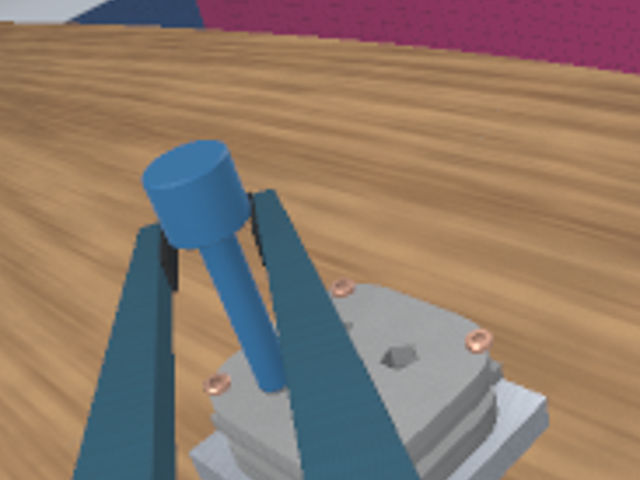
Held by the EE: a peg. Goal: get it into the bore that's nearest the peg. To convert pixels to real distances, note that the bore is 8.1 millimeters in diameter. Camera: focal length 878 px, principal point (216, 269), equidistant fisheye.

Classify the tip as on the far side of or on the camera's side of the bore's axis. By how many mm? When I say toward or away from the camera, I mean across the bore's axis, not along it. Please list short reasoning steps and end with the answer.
Tip at (275, 381), bore at (277, 381)
Gap along the axis ≈ 1.3 mm
Pushed straight in, it lands at (277, 385)
Its miss has a component of 4.6 px towards the camera
Scale that way ≈ 3.03 px/mm
Offset = 4.6 / 3.03 = 1.5 mm
So: camera's side, 1.5 mm
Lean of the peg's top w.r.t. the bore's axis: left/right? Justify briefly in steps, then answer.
Tip at (275, 381)
50 mm back along its center line: (186, 169)
If it were straight, that would be at (201, 164)
The difference has a component of 15.4 px left
At about 5.75 px/mm, that's 15.4 / 5.75 = 2.7 mm
Its top leans asin(2.7 / 50) = 3° that way, so its tip points right
So: left
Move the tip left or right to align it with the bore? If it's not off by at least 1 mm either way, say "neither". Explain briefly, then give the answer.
Tip at (275, 381), bore at (277, 381)
Gap along the axis ≈ 1.3 mm
Pushed straight in, it lands at (277, 385)
Its miss has a component of 1.7 px left
Scale that way ≈ 4.89 px/mm
Offset = 1.7 / 4.89 = 0.3 mm
So: neither
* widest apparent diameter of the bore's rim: 39 px
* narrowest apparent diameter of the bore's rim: 24 px
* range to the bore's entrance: 18.1 cm
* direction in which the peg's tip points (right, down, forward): [0.35, 0.80, 0.49]
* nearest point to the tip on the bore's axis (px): (276, 376)
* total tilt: 3°
